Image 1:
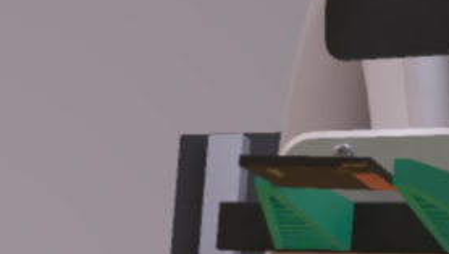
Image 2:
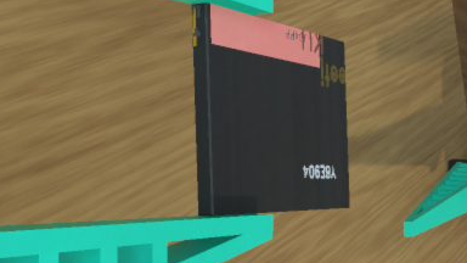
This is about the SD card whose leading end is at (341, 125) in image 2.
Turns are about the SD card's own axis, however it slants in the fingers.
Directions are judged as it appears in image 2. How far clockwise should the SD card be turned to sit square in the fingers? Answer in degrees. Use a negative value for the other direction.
2.2

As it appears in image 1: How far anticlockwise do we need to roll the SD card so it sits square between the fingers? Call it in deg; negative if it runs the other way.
2.2

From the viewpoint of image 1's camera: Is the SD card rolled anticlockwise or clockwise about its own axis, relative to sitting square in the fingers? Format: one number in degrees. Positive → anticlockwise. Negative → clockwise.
-2.2

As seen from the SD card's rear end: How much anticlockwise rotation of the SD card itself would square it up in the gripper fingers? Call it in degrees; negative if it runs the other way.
-2.2
